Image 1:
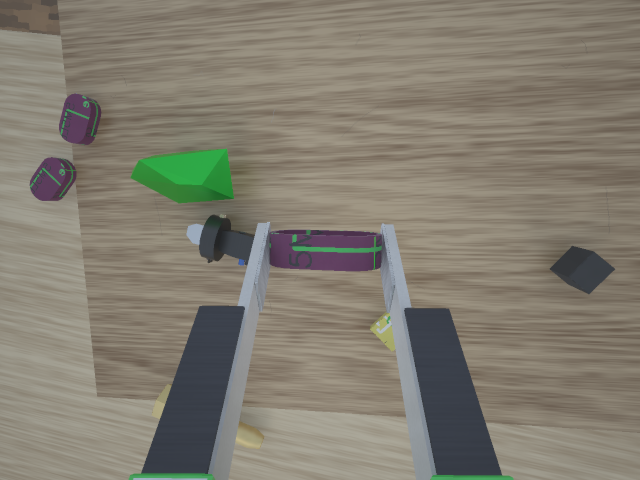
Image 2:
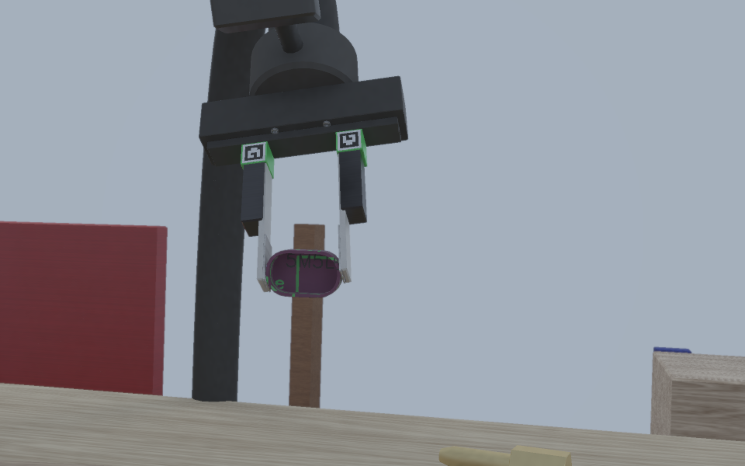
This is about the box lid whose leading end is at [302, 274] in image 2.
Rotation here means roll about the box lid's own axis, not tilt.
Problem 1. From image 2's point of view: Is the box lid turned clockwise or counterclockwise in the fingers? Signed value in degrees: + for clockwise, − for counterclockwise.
8.5
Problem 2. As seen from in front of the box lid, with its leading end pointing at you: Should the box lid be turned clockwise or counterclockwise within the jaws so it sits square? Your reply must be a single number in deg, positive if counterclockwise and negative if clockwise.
8.5
